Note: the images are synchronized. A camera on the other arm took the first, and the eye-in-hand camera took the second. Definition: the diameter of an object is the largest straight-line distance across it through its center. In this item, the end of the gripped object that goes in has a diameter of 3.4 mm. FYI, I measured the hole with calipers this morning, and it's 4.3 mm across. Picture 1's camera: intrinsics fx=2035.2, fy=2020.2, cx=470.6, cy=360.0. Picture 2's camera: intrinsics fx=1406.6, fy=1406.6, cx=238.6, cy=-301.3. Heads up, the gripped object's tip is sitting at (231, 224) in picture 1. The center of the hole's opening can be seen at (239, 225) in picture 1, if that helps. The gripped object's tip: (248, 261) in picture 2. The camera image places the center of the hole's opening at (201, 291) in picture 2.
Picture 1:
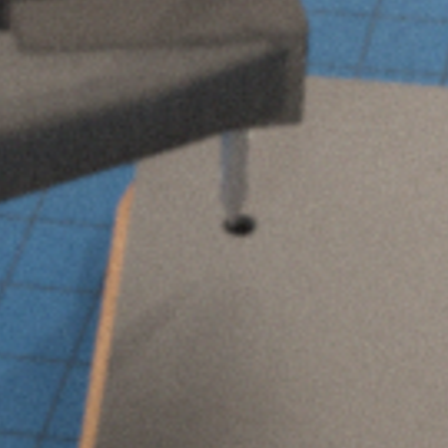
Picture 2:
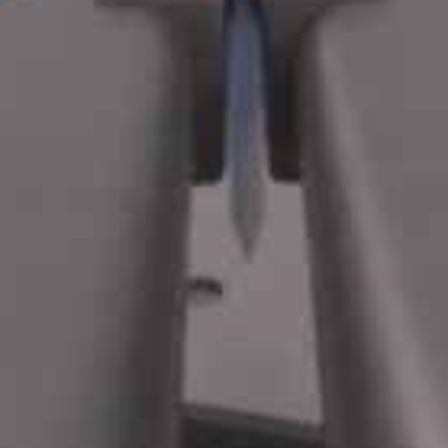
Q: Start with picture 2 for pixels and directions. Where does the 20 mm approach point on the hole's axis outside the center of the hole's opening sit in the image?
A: (194, 96)
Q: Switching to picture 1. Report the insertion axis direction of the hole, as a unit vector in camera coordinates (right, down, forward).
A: [-0.12, 0.68, 0.73]
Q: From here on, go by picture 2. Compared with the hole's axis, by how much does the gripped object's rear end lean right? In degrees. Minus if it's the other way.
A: 0.0
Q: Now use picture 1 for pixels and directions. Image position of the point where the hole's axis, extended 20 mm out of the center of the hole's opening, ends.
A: (245, 103)
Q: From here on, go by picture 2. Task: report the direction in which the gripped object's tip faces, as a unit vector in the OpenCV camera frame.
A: [0.02, 0.97, 0.23]
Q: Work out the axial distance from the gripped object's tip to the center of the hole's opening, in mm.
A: 4.6
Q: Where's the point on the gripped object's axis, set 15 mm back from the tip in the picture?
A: (245, 111)
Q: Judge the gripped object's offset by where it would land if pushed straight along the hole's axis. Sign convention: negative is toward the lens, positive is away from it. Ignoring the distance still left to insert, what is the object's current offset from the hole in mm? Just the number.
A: -2.2
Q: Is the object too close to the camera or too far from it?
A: Too close
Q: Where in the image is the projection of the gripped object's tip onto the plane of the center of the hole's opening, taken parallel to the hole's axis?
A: (249, 304)
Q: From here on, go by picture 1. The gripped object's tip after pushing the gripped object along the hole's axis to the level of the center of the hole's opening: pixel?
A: (230, 251)
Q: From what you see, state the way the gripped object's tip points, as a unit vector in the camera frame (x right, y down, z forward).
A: [-0.12, 0.68, 0.73]
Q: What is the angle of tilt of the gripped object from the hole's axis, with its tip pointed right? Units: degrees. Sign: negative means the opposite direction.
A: 0.0
